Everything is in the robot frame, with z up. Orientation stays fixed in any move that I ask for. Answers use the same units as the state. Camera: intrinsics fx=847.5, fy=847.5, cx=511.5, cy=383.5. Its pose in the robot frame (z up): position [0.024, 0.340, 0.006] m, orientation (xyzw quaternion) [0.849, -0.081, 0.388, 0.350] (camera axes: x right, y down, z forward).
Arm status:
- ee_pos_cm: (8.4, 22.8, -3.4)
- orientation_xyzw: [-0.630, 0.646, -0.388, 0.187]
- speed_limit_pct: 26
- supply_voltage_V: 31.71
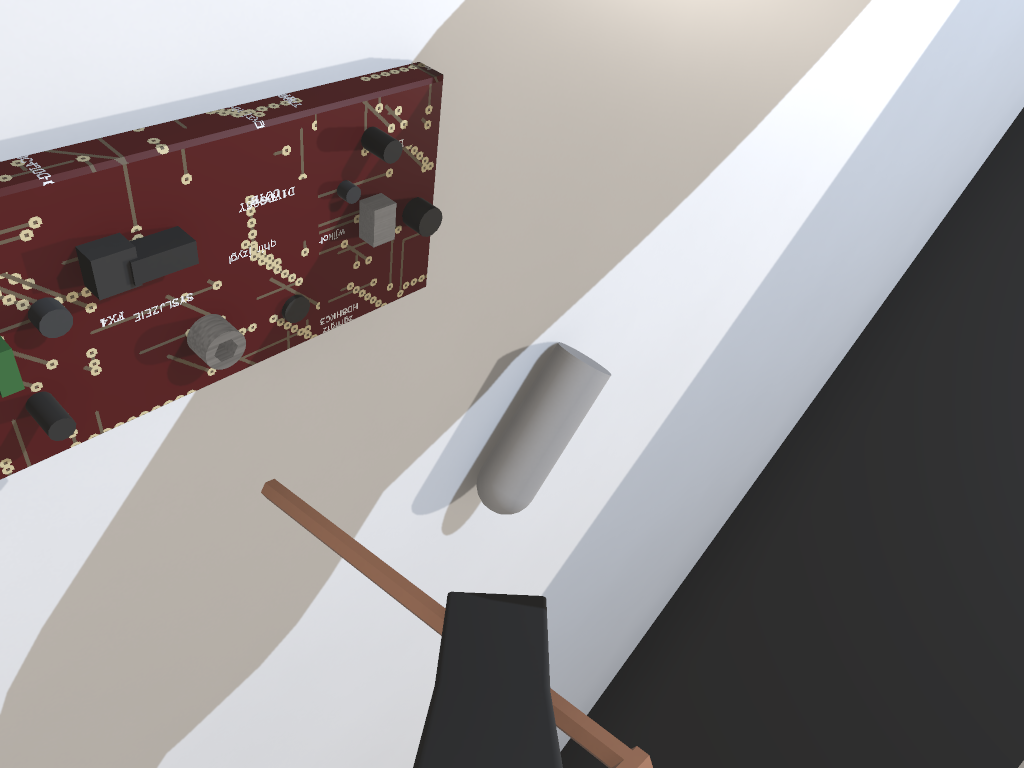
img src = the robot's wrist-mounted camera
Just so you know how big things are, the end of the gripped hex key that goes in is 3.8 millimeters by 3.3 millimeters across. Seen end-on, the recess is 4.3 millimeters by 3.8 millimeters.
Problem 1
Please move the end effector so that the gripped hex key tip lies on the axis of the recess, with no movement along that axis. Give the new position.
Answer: (8.4, 25.4, -3.4)
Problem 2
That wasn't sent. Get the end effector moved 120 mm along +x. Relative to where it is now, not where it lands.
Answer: (12.0, 0.0, 0.0)
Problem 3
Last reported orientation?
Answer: [-0.630, 0.646, -0.388, 0.187]
